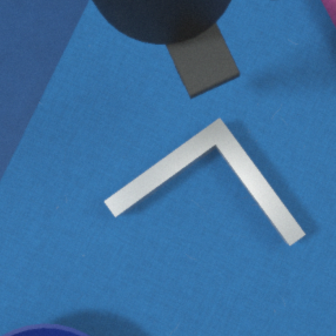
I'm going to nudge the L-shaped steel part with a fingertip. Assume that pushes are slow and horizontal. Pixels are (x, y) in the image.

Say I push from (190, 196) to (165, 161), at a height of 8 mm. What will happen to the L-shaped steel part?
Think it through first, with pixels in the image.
In the image, it goes mostly up.
The center of mass is at (211, 178).
The push's line passes left of the center of mass.
Pushing up, left of the center of mass, turns it clockwise.
Answer: It slides, and turns clockwise by about 15° (seen from above).
